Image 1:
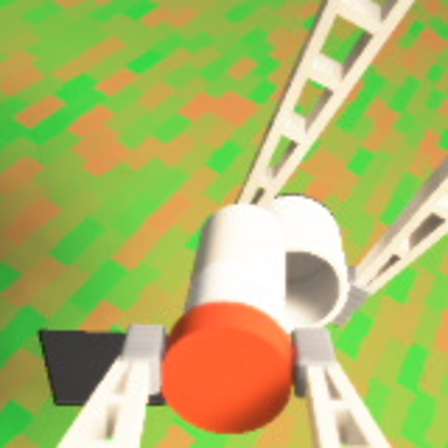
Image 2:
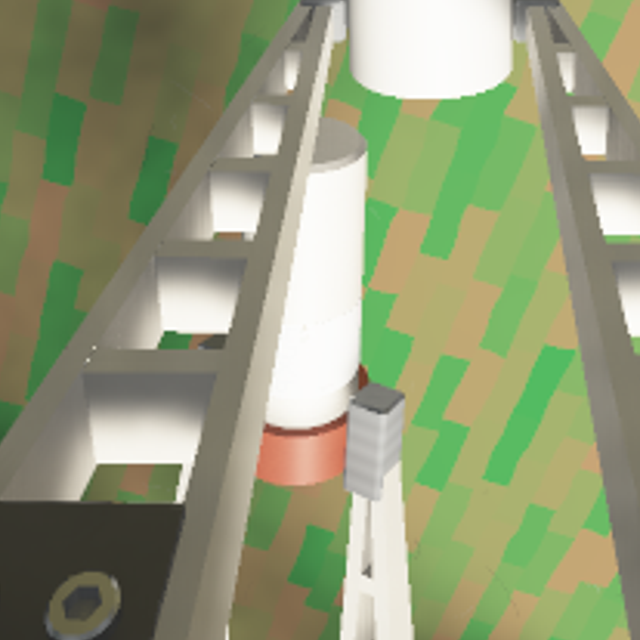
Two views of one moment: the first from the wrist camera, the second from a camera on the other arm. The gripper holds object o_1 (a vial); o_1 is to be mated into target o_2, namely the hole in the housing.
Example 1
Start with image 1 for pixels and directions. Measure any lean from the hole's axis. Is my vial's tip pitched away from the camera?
Yes.

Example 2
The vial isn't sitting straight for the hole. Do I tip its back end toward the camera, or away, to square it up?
Away

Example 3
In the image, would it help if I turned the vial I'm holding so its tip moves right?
No

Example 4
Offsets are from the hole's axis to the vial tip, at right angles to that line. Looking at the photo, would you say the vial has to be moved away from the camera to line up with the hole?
Yes

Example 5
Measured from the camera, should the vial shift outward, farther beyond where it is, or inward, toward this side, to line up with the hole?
Outward

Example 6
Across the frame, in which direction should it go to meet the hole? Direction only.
right
